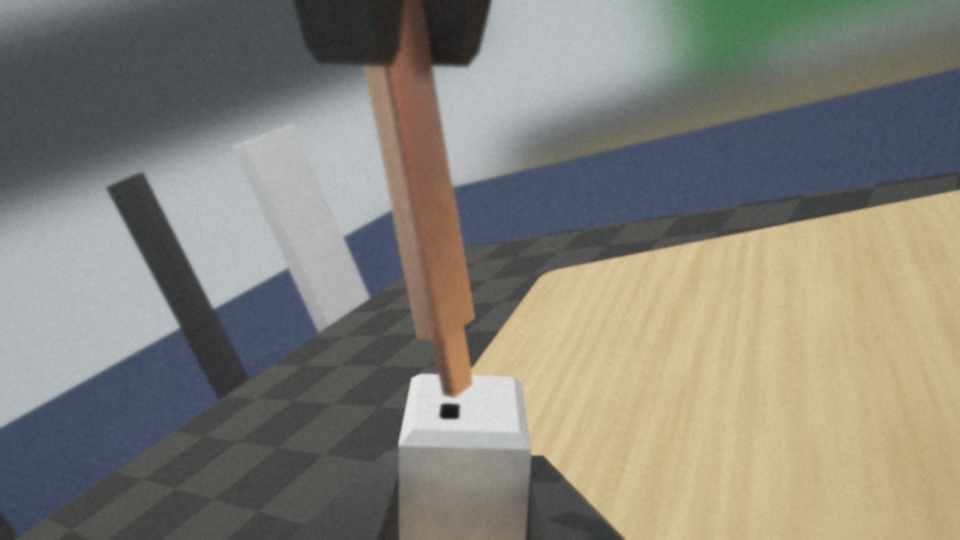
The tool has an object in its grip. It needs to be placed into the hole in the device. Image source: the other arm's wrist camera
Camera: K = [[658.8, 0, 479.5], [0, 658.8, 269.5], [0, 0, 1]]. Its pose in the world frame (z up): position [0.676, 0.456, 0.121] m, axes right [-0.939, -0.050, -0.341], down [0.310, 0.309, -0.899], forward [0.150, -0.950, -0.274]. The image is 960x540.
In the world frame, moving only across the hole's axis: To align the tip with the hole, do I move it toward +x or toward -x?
+x

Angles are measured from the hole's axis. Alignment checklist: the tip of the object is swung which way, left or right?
right

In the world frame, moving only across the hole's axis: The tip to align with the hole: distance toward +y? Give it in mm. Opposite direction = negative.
-13.8

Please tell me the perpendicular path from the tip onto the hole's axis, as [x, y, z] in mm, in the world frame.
[2.0, -13.8, 0.8]

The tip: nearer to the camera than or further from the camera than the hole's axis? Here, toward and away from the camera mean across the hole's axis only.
Nearer

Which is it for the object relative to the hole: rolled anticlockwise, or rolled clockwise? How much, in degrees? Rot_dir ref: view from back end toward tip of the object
Clockwise, 37°
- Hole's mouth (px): [449, 411]
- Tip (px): [457, 389]
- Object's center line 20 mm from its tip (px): [431, 245]
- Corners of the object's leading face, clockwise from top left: [440, 395], [460, 380], [474, 383], [454, 399]
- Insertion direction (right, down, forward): [-0.03, 0.95, 0.31]
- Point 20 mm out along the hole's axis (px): [452, 291]
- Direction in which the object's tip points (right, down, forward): [0.15, 0.94, 0.31]
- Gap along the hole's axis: 11.3 mm
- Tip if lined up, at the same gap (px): [451, 345]
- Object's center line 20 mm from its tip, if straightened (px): [461, 243]
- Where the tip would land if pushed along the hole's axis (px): [455, 463]
